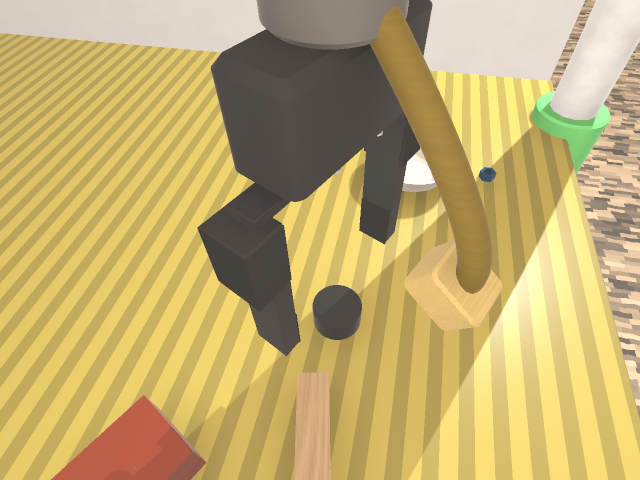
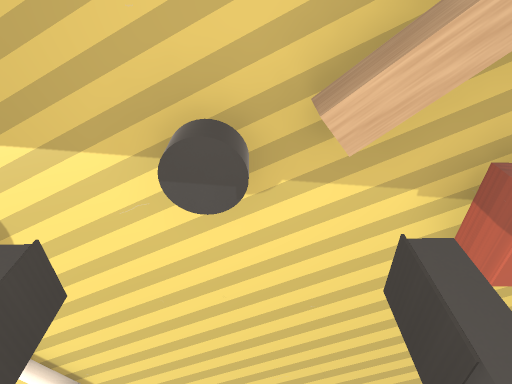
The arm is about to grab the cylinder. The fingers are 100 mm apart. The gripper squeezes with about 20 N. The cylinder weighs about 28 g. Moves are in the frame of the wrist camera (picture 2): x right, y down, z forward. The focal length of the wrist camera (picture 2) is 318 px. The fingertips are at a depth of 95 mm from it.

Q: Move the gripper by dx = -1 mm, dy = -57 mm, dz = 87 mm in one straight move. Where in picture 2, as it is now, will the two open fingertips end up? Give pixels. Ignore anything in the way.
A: (149, 132) and (324, 129)

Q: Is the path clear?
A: No.

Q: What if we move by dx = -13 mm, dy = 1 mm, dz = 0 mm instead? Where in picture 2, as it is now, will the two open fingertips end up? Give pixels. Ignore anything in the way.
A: (10, 272) and (347, 267)

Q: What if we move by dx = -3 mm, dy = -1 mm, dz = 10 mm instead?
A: (64, 258) and (367, 254)

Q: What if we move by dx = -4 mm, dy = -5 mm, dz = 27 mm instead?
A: (89, 240) and (351, 236)

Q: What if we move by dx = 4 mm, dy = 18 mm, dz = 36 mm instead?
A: (119, 291) and (363, 287)

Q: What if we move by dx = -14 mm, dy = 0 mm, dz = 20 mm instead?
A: (50, 255) and (327, 251)

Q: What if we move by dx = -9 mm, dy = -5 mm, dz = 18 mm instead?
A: (63, 241) and (345, 237)

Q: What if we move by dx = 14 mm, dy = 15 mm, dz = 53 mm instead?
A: (156, 275) and (371, 271)
